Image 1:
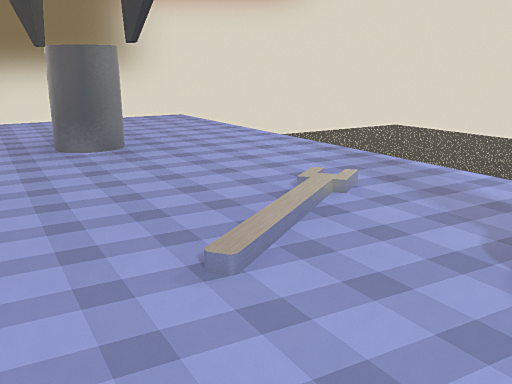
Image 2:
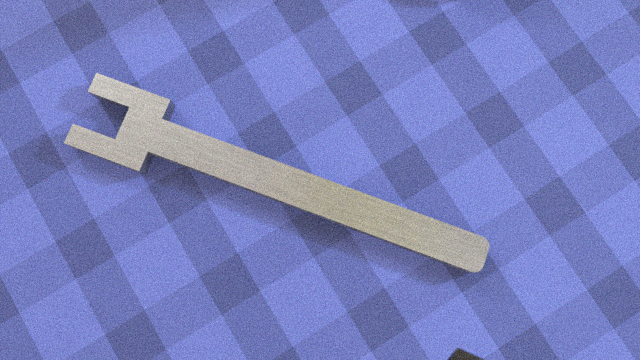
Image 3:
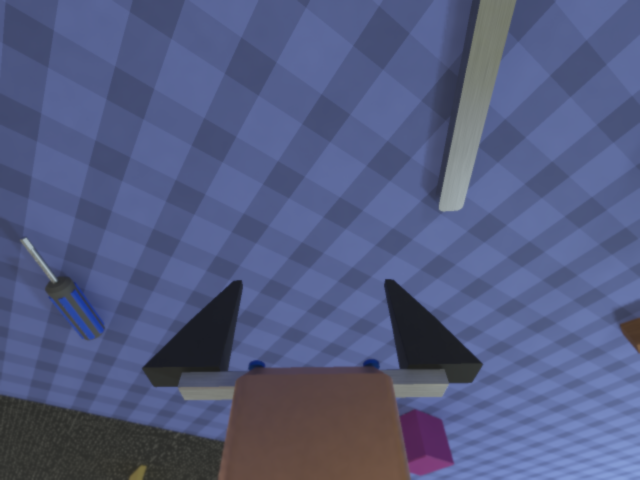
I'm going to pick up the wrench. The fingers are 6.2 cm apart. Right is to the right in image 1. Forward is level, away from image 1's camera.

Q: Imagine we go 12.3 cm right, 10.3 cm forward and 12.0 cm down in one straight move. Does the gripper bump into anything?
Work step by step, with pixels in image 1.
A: Path of the gripper's tip: [83, 45] to [299, 208]
Height above the table: 10.1 cm to -1.9 cm
After 15.4 cm, a finger hits the wrench at [303, 183].
Answer: Yes.
